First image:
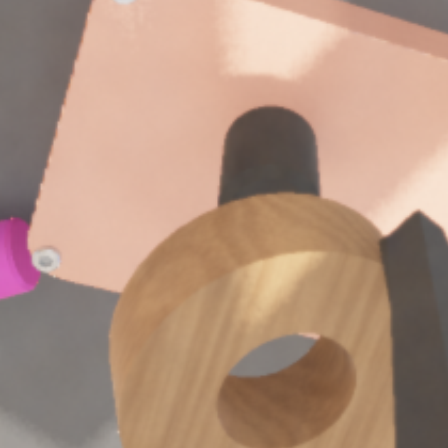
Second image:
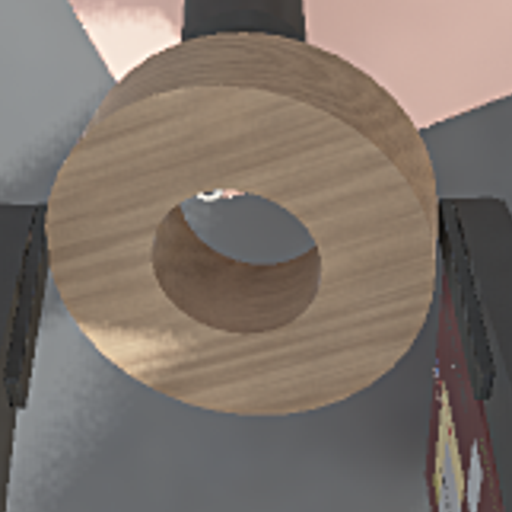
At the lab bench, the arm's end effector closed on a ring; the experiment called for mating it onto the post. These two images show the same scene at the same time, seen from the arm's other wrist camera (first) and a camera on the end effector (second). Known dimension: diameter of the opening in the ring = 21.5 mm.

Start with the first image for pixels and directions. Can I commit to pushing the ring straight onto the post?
Not yet. Swing the ring's back end 14° left, pivoting on its leading end. Shift the ring 1 mm right and 1 mm toward the camera. Then push it straight on.
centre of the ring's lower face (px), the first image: [263, 323]
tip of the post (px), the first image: [269, 216]
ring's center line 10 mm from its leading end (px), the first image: [277, 363]
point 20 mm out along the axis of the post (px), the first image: [269, 279]
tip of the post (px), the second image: [244, 71]
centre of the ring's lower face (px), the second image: [255, 198]
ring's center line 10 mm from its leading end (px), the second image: [244, 236]
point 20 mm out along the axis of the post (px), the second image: [246, 149]
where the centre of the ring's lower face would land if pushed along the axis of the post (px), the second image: [251, 73]
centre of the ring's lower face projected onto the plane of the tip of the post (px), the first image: [265, 219]
